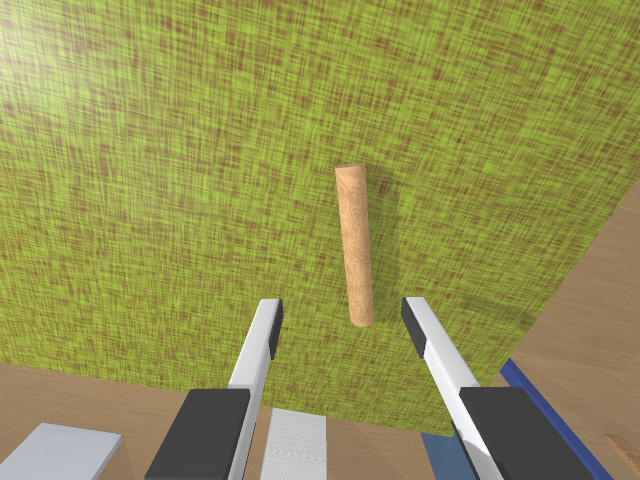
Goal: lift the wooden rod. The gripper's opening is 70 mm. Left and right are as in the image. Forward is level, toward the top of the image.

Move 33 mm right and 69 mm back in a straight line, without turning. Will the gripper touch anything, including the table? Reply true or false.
false
